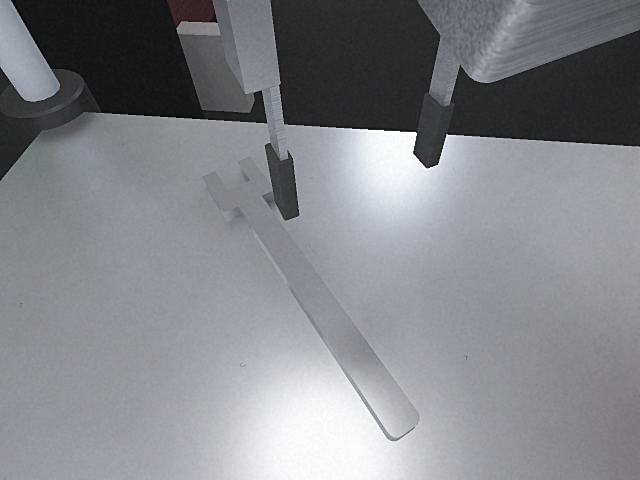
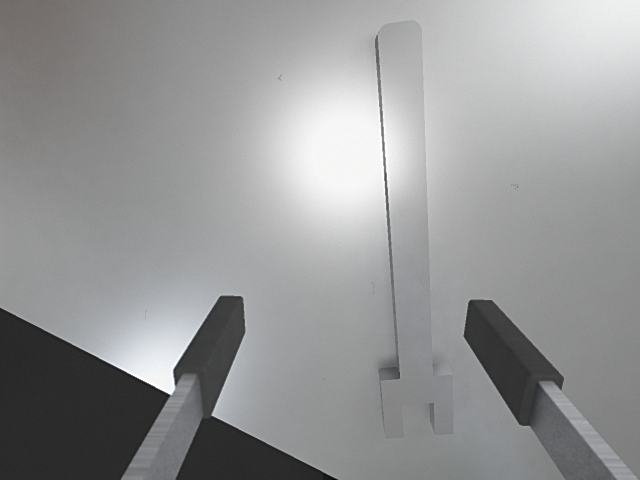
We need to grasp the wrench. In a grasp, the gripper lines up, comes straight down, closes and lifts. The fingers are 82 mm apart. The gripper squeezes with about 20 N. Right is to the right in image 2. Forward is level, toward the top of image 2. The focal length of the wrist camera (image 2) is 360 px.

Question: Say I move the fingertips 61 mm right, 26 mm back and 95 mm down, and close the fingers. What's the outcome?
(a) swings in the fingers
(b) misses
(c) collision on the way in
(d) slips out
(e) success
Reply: e
